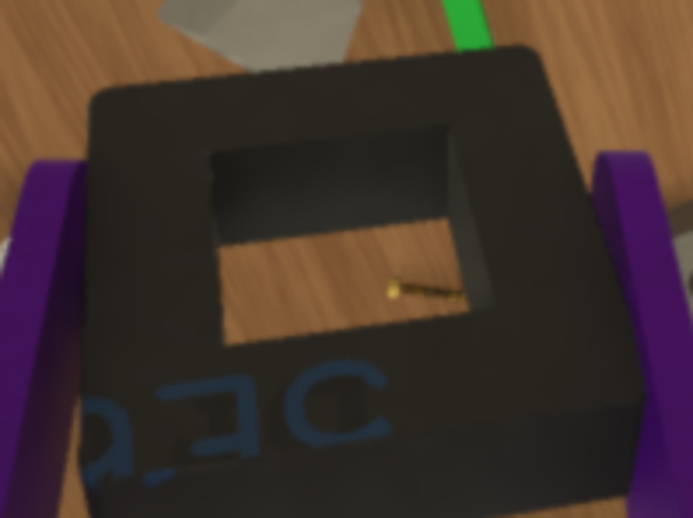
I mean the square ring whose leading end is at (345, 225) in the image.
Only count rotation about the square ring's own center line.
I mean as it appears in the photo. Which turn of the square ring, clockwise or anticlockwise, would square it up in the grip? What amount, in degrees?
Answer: 7° clockwise

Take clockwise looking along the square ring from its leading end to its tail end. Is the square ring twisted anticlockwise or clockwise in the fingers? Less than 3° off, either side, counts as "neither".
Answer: anticlockwise
